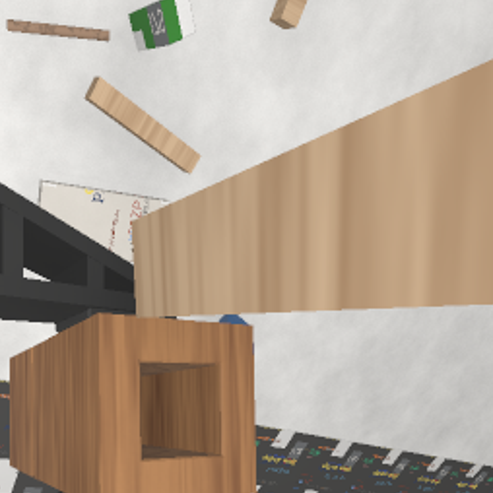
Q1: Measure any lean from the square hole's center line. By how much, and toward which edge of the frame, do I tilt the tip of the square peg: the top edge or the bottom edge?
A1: 9° toward the bottom edge
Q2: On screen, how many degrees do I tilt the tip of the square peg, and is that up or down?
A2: 9°, down
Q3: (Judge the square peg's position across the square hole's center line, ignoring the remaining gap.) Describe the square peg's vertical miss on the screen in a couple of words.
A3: Too far up
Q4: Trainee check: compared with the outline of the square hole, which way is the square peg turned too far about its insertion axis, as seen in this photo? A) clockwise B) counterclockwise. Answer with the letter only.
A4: B
